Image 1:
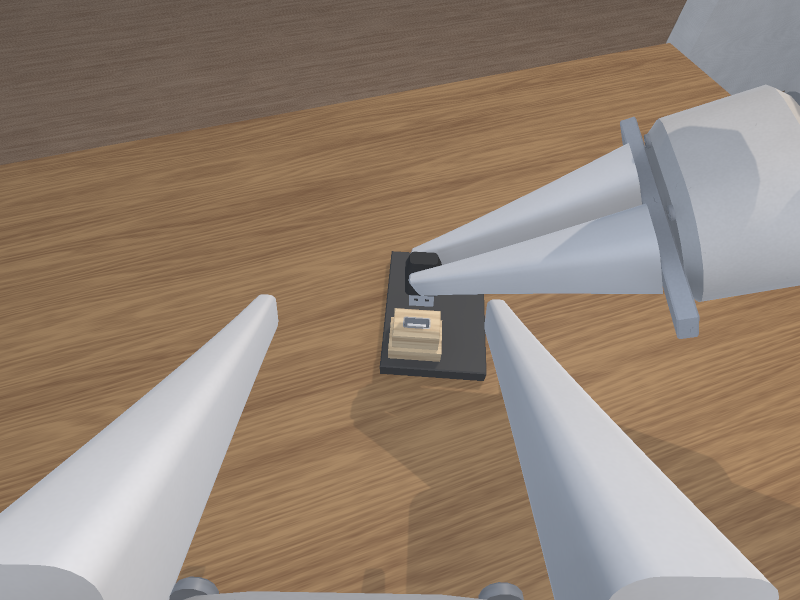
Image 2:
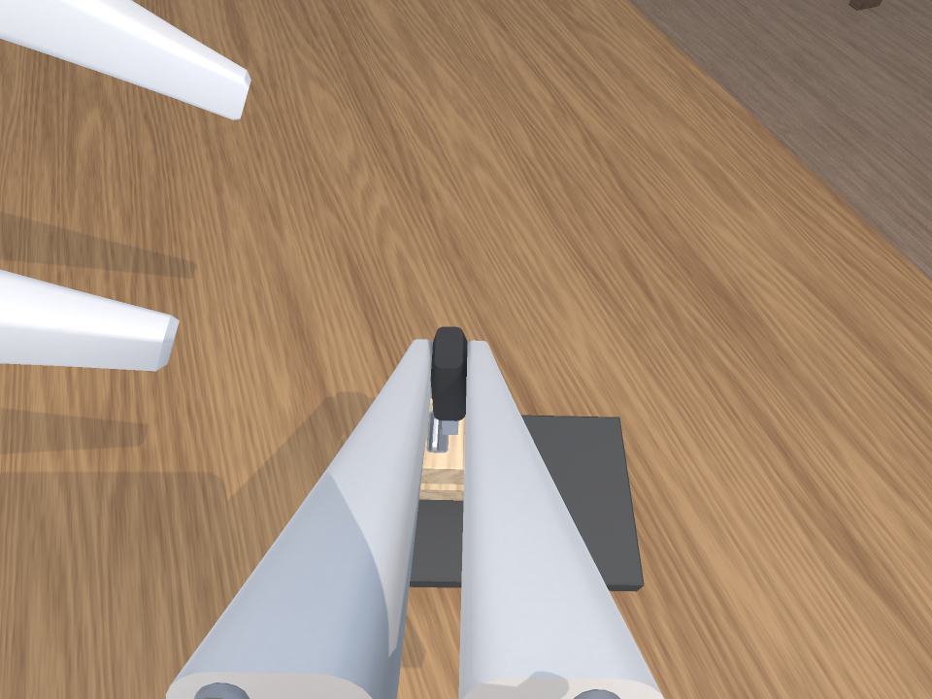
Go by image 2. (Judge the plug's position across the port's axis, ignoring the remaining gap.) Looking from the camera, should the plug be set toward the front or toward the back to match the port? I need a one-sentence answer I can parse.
It should be set toward the back.

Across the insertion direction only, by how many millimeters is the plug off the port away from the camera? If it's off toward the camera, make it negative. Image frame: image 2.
-2 mm

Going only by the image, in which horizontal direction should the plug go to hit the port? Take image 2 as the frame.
Leftward

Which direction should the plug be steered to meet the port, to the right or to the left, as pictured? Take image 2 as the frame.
It should be steered to the left.

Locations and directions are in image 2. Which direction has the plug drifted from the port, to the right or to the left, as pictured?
It has drifted to the right.
